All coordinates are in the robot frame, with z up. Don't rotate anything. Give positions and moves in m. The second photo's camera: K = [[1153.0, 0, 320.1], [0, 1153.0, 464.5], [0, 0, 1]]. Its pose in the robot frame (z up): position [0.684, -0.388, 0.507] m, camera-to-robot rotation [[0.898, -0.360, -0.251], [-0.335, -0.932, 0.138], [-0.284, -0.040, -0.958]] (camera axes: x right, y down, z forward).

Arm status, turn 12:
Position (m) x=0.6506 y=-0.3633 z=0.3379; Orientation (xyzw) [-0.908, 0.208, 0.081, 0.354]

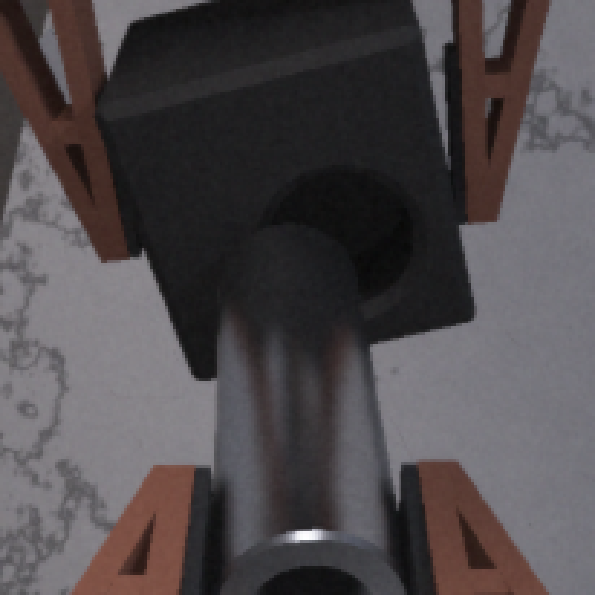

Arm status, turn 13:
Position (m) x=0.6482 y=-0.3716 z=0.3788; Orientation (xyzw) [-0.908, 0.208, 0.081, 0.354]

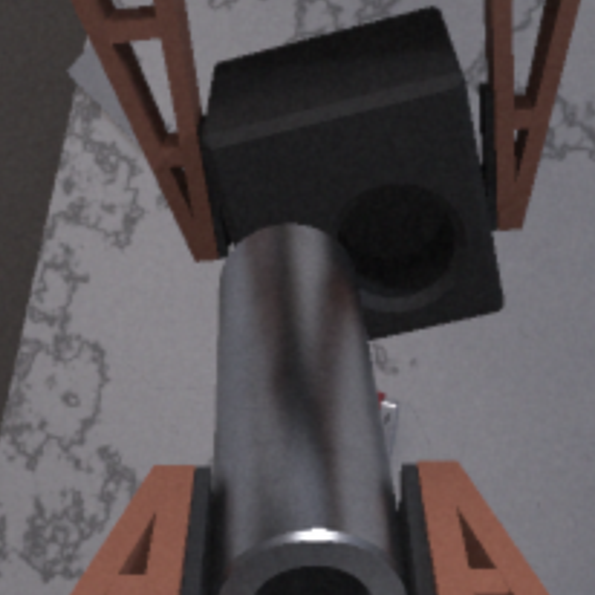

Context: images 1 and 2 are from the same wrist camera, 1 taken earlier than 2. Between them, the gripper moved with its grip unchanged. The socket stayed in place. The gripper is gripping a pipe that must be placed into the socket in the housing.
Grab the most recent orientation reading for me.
[-0.908, 0.208, 0.081, 0.354]

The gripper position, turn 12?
x=0.6506 y=-0.3633 z=0.3379
